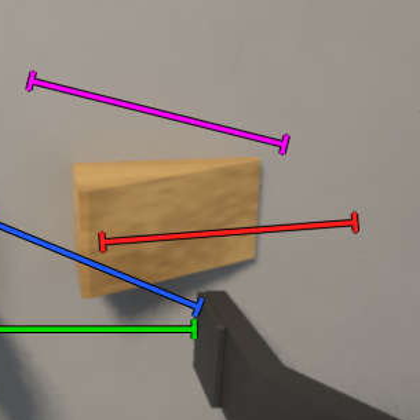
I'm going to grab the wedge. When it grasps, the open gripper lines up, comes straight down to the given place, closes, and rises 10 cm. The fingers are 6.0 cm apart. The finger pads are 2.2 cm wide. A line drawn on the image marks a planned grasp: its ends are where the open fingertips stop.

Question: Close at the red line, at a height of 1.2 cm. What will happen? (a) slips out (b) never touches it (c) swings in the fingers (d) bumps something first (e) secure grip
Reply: d
